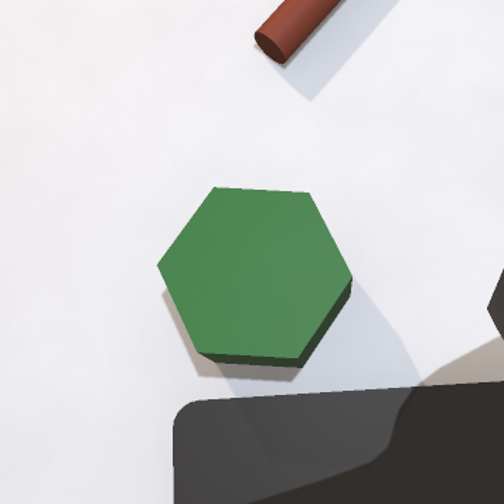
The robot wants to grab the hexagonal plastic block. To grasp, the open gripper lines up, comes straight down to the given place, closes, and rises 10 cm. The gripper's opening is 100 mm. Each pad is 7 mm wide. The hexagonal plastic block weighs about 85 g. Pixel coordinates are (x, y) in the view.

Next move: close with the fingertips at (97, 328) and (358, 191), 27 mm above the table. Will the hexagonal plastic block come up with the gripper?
Yes
